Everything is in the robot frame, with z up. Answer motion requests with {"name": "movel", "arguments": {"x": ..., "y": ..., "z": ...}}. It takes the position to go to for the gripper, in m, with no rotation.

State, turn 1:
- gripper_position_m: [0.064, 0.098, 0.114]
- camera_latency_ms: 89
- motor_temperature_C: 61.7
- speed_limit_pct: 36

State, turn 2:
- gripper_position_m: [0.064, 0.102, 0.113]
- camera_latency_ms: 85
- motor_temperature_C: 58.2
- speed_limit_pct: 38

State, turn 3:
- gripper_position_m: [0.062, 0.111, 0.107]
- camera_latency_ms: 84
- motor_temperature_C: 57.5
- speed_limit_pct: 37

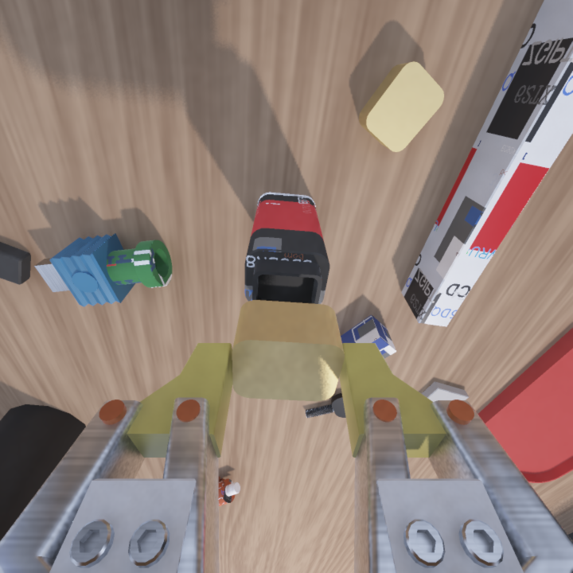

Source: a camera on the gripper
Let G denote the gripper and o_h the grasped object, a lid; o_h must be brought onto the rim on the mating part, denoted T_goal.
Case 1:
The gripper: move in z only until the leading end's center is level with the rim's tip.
{"name": "movel", "arguments": {"x": 0.062, "y": 0.111, "z": 0.088}}

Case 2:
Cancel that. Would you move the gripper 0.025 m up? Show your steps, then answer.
Now at [0.062, 0.111, 0.107]
Move by [0.000, 0.000, 0.025]
x: 0.062 + 0.000 = 0.062
y: 0.111 + 0.000 = 0.111
z: 0.107 + 0.025 = 0.132
So: {"name": "movel", "arguments": {"x": 0.062, "y": 0.111, "z": 0.132}}
